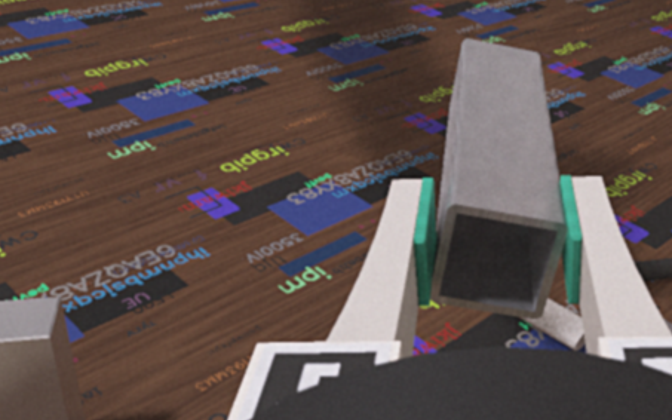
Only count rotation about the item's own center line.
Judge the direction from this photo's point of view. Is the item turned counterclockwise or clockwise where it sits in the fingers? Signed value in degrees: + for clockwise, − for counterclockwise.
13
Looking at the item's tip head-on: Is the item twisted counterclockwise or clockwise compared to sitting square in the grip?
counterclockwise
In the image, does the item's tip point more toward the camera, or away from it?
away
